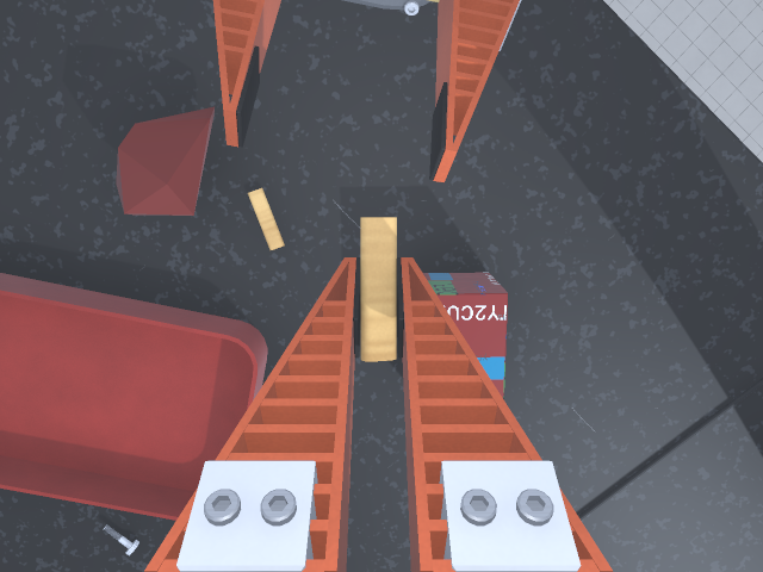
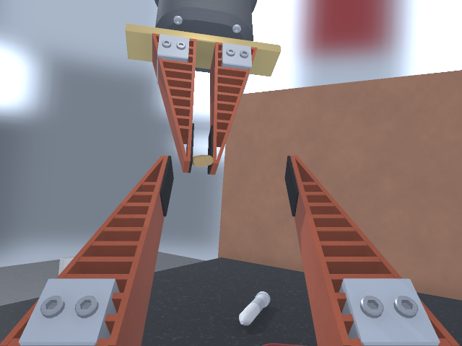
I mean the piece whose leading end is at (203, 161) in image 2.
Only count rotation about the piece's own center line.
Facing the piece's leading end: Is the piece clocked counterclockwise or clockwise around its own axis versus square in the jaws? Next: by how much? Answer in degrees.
Counterclockwise, 15.5°

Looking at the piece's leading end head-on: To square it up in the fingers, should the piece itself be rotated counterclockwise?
No

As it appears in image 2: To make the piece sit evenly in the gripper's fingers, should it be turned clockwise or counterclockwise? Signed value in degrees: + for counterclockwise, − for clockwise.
-15.5

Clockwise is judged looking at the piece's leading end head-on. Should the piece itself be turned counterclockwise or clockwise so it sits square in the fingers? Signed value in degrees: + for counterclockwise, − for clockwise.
-15.5

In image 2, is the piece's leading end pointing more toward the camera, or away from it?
Toward
